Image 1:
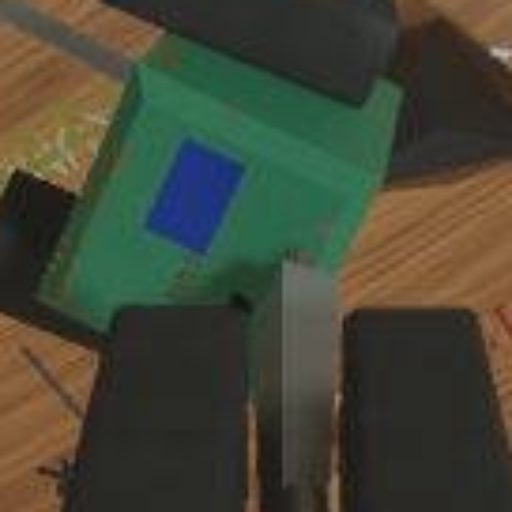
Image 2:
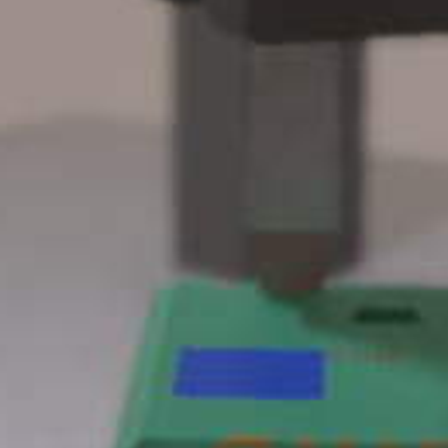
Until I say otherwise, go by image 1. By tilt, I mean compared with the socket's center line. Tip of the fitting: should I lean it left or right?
Right.
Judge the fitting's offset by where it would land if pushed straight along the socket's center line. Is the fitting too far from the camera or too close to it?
Too close to the camera, by 6.3 mm.
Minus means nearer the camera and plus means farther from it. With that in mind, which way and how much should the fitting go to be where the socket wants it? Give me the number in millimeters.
+6.3 mm
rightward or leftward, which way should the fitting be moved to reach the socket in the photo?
leftward
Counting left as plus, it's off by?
-3.8 mm
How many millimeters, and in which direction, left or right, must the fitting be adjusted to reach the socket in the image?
3.8 mm, left
